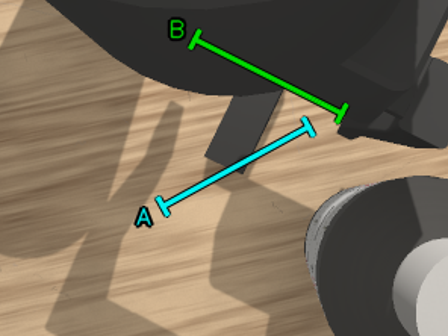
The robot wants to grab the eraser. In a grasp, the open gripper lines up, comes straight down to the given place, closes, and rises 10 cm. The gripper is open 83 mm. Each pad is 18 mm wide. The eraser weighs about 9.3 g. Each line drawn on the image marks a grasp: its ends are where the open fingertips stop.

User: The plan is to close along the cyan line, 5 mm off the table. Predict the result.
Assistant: It slips out as the fingers close.
